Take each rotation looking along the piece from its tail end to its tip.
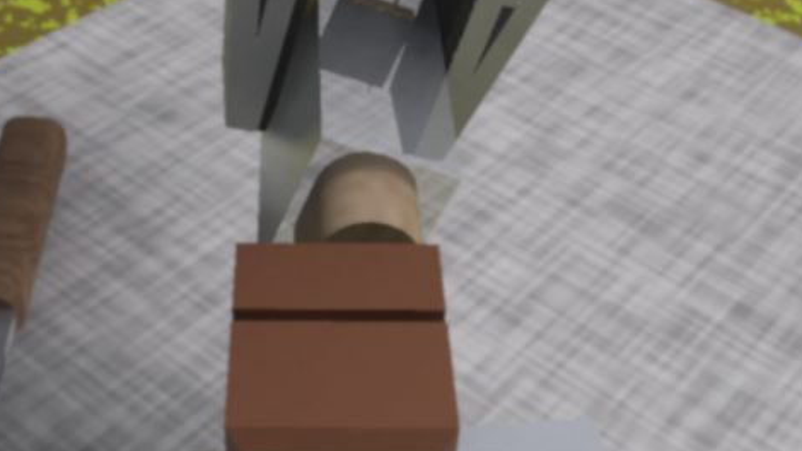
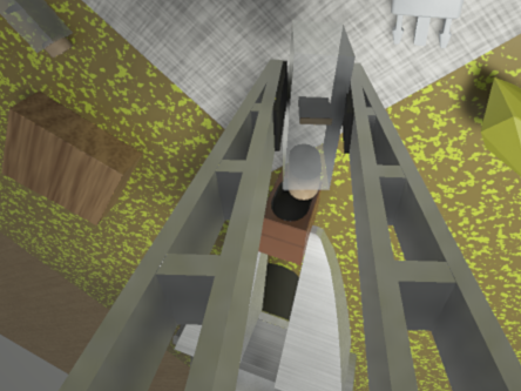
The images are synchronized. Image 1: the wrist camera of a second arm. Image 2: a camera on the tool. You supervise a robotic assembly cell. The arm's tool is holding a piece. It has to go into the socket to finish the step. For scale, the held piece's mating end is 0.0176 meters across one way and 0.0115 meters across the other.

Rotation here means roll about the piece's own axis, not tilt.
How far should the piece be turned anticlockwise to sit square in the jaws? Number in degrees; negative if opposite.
-6

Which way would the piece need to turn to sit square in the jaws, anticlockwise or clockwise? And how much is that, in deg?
clockwise, 6°
